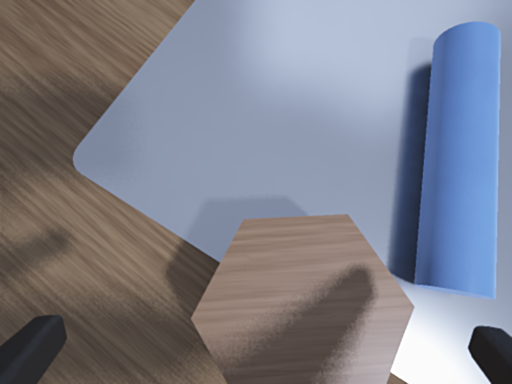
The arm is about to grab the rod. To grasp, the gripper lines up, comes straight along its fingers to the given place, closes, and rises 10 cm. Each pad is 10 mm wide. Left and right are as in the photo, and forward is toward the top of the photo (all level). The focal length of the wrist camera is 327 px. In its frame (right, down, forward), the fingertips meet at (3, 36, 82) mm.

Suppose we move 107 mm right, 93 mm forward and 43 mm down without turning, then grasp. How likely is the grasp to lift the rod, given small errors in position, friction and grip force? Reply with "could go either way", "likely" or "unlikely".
unlikely
